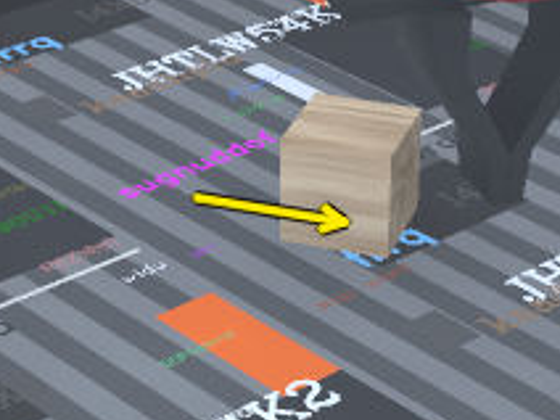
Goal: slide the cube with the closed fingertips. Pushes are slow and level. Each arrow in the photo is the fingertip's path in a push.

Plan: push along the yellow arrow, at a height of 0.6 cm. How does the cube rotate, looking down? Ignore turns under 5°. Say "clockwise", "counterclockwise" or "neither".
counterclockwise
